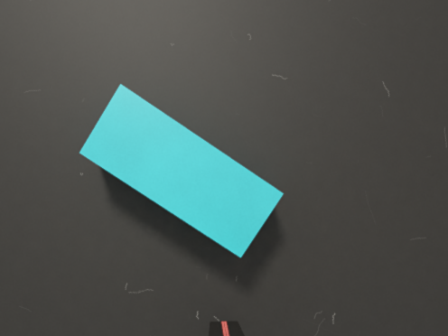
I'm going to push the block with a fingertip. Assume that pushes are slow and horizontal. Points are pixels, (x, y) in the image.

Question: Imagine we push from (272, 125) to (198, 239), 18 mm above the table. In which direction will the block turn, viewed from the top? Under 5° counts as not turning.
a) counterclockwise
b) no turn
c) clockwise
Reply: c

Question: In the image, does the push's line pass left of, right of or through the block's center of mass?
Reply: Right of it

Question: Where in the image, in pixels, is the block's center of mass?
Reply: (184, 176)

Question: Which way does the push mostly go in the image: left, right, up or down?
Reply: down
